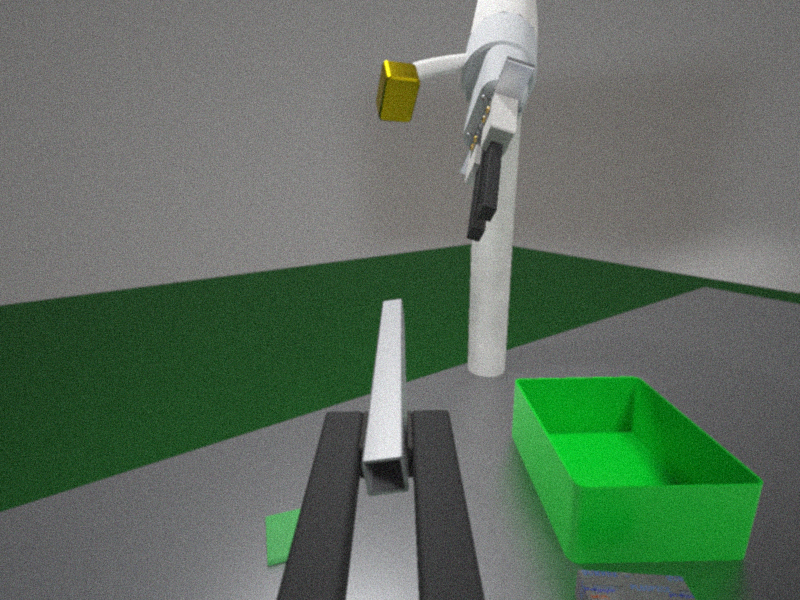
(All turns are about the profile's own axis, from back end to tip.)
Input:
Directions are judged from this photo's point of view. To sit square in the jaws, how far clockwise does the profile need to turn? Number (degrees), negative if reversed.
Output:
8
